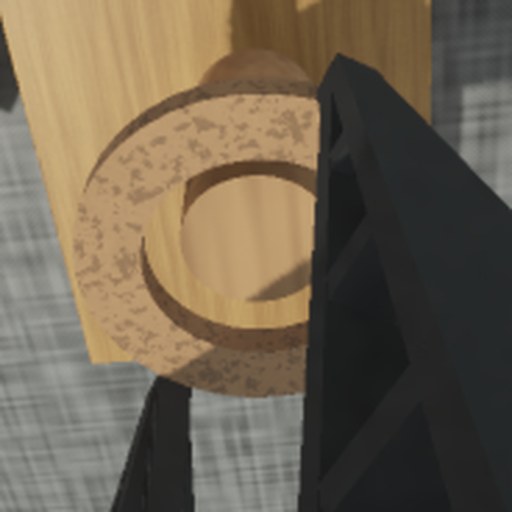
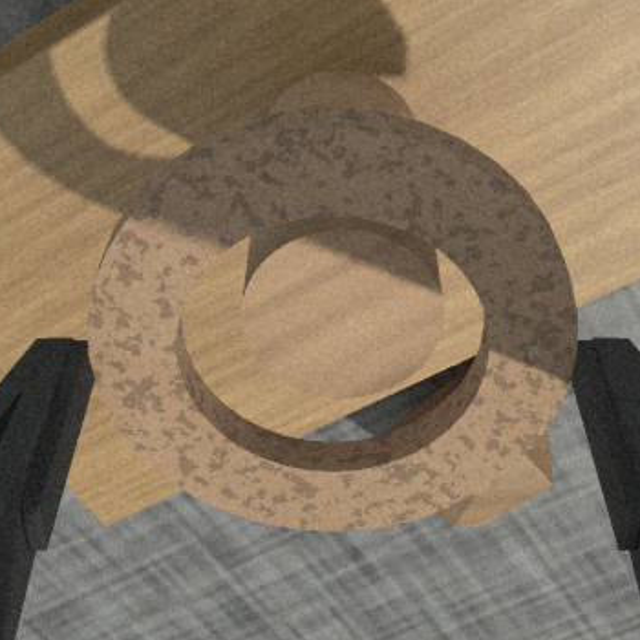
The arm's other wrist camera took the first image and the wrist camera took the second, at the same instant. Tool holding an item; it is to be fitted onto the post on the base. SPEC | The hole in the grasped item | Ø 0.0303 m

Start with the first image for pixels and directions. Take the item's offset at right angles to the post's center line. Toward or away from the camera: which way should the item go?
Away from the camera

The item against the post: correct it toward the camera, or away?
away
